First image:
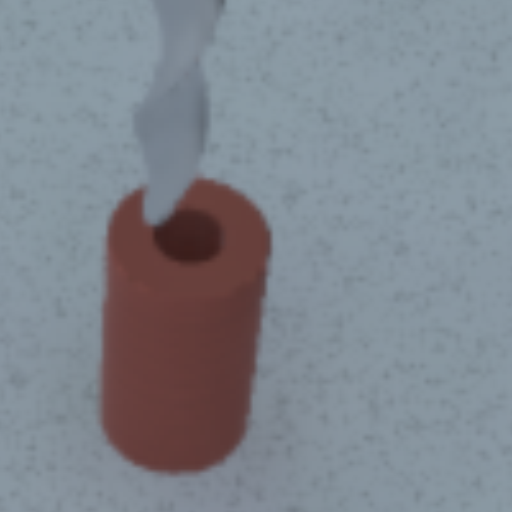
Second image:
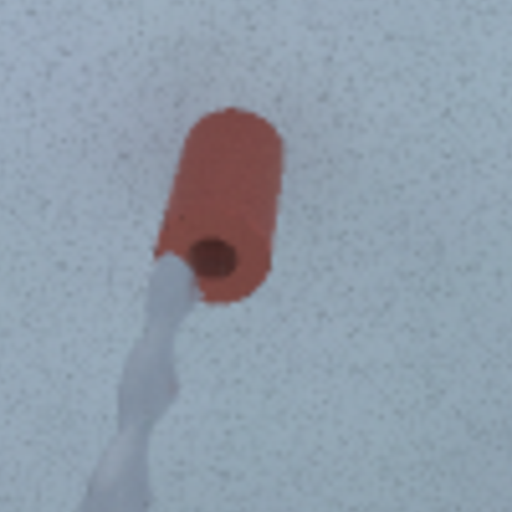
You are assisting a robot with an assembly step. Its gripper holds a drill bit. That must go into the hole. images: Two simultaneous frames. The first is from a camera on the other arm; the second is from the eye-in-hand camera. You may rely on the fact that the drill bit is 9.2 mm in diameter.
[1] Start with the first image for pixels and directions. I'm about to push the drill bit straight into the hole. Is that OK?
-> Not yet. Move the drill bit 3.8 mm right and 8.5 mm farther from the camera. Then slide it straight in.
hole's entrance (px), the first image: [189, 235]
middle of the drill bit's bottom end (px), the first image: [161, 198]
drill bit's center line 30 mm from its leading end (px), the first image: [182, 20]
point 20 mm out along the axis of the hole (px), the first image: [197, 131]
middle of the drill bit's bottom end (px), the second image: [179, 272]
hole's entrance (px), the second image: [212, 259]
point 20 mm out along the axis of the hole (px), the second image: [198, 325]
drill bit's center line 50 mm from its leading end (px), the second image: [122, 486]
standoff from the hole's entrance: 16.8 mm
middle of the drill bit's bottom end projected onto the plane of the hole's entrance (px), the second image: [192, 218]
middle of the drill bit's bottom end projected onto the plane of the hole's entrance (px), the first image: [155, 284]

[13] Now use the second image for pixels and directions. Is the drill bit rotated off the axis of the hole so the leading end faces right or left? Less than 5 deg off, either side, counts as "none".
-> none

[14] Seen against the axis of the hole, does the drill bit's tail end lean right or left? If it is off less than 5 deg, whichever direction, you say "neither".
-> neither
